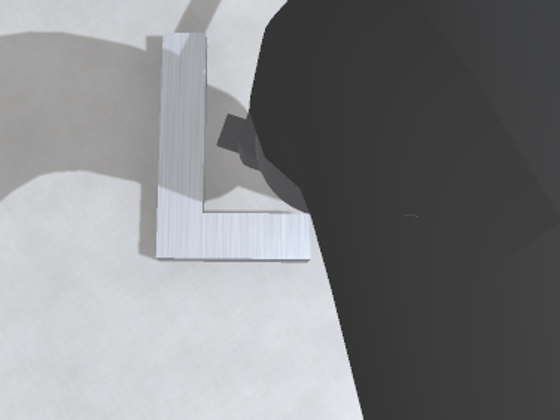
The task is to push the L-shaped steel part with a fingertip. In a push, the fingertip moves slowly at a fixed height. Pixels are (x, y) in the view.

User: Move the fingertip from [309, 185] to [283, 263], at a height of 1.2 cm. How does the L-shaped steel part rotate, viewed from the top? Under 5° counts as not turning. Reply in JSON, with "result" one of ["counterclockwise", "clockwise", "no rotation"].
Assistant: {"result": "clockwise"}

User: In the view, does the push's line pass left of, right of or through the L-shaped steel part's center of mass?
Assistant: Right of it

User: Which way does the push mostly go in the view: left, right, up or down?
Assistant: down
